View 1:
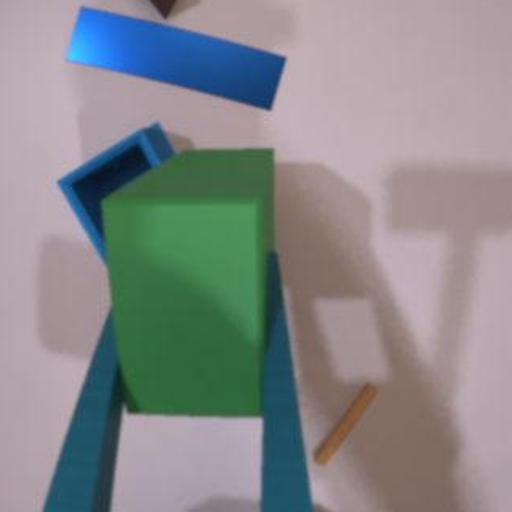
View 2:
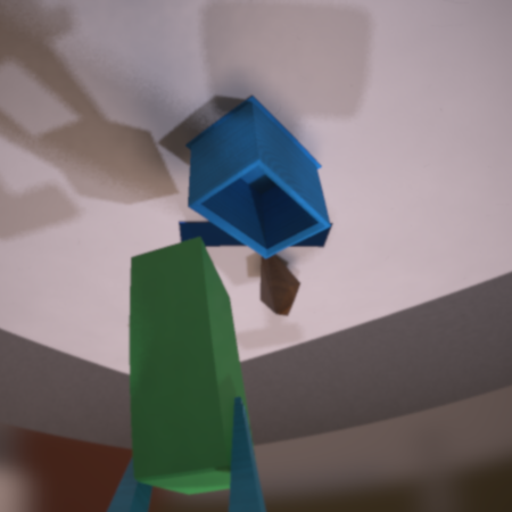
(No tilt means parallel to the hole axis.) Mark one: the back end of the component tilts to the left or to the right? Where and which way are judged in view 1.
left

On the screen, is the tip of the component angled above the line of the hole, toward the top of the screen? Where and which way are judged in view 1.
Yes

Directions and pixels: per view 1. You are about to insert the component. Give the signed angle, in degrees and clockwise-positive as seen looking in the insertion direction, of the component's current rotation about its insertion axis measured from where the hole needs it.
+28°

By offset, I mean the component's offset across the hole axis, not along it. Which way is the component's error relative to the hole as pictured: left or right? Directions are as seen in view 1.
Right

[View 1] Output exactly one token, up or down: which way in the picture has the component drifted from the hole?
up

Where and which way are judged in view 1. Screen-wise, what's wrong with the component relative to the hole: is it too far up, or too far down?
It's too far up on the screen.

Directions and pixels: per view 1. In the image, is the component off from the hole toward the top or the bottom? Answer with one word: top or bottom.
top
